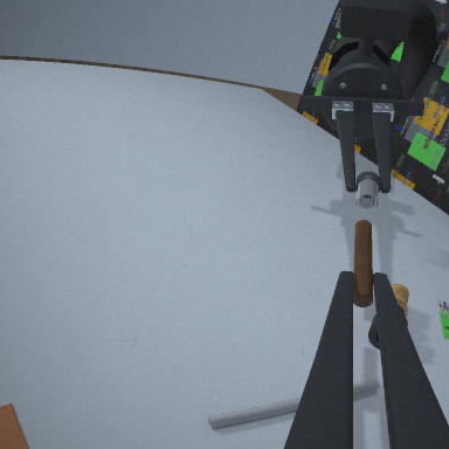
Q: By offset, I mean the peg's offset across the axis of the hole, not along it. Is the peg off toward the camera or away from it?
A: toward
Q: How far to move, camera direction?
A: 1.3 mm away from the camera.
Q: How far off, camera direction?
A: 1.3 mm too close to the camera.
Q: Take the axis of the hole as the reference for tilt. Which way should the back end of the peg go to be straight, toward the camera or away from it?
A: Toward the camera, by 7°.
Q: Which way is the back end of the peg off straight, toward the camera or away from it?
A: Away from the camera, by 7°.
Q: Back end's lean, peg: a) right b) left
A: a
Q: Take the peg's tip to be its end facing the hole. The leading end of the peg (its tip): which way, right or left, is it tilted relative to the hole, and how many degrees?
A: Left, 2°
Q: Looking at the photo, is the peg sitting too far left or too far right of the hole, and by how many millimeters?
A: Too far left, 1.1 mm
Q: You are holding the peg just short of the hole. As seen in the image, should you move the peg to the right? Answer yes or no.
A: Yes
